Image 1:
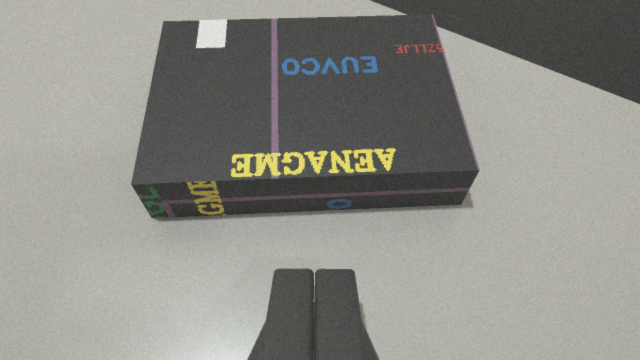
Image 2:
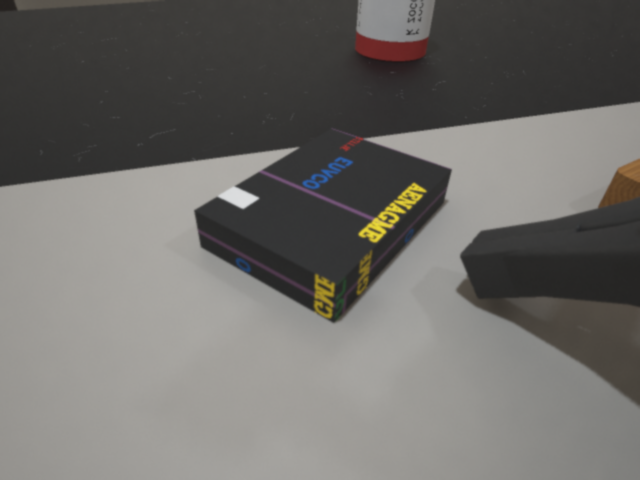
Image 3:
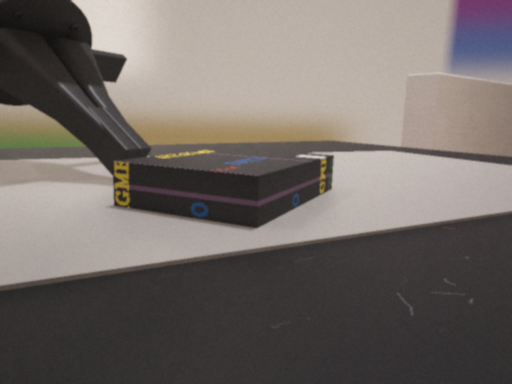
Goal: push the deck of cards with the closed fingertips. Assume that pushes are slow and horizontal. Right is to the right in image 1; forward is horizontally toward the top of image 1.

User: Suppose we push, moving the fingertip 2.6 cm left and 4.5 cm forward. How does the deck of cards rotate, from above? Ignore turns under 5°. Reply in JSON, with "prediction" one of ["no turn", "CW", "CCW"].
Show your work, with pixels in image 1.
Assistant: The push goes from [314, 301] to [223, 148].
In image 1, it goes mostly up.
The center of mass is at [303, 107]. Projected to the push's height, it's at [303, 102].
The push's line passes left of the center of mass.
Pushing up, left of the center of mass, turns it clockwise.
Answer: {"prediction": "CW"}

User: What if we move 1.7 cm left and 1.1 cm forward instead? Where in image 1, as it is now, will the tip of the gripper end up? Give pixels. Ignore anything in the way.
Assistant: [243, 259]
